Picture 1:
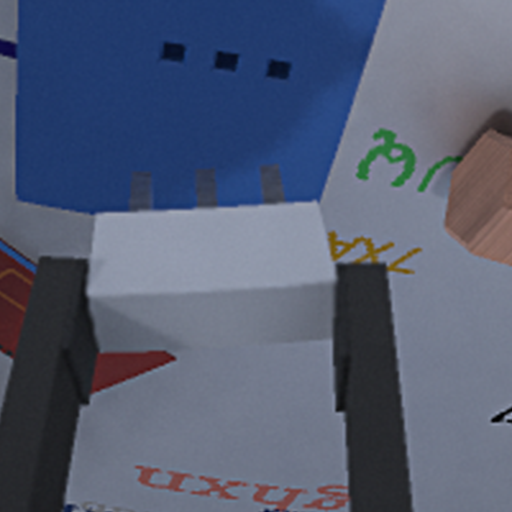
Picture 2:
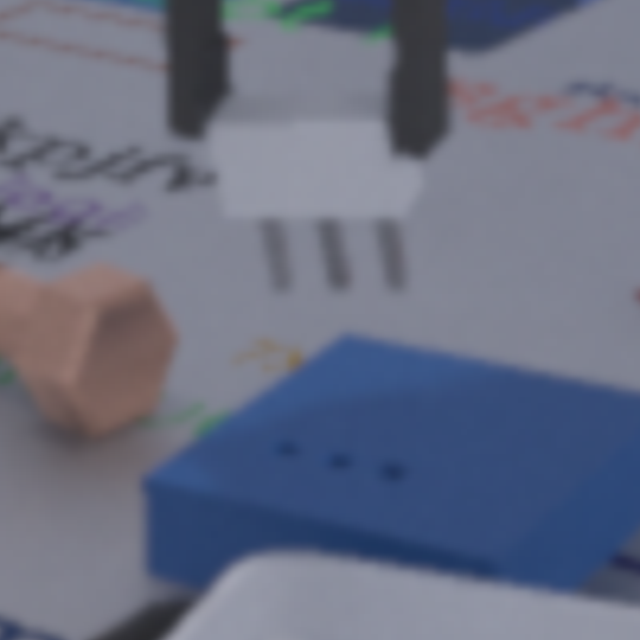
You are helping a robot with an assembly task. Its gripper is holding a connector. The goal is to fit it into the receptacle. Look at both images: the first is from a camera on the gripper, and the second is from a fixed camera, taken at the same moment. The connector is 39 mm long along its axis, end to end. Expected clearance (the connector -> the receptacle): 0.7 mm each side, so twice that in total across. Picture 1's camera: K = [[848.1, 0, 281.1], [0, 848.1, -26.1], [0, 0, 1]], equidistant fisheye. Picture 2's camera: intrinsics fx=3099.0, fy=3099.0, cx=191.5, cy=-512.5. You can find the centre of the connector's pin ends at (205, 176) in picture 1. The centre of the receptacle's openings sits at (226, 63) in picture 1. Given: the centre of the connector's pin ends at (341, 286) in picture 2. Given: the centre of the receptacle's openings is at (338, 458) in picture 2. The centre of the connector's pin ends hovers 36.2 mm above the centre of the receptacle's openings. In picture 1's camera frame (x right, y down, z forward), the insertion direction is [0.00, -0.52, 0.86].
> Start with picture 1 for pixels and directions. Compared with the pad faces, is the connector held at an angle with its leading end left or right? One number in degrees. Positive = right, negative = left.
-6
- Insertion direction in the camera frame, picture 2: [0.04, 0.99, 0.12]
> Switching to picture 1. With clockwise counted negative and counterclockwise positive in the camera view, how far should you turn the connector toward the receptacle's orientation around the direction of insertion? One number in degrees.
-11°
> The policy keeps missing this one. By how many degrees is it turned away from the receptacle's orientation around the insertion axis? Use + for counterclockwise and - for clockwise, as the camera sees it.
11°
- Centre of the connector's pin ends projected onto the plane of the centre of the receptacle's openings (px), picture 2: (347, 461)
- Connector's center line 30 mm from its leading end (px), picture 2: (312, 149)
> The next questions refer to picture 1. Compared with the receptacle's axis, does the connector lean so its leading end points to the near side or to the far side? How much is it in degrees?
Far side, 11°
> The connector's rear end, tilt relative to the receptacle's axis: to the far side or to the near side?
Near side
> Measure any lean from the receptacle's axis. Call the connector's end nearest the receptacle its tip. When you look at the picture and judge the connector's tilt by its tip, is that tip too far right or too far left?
The tip is too far left.
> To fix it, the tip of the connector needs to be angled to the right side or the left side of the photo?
It needs to be angled to the right side.
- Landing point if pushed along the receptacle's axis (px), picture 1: (217, 61)
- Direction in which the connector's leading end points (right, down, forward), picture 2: [0.20, 0.95, 0.23]
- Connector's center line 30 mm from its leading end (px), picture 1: (211, 282)
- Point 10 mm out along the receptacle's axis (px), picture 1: (223, 91)
